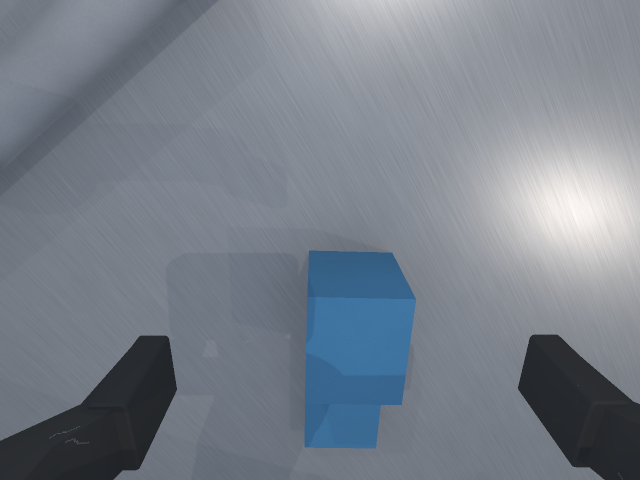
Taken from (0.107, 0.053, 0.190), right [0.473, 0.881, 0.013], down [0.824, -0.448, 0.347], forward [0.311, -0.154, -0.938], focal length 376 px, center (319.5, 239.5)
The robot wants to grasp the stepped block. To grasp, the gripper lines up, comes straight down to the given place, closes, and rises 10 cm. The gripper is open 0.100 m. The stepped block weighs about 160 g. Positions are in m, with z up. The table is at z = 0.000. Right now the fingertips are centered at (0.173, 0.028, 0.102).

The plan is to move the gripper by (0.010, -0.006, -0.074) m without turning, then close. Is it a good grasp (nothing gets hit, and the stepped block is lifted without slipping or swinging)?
Yes

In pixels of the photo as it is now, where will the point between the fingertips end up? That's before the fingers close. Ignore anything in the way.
(334, 281)

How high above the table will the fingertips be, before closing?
0.027 m
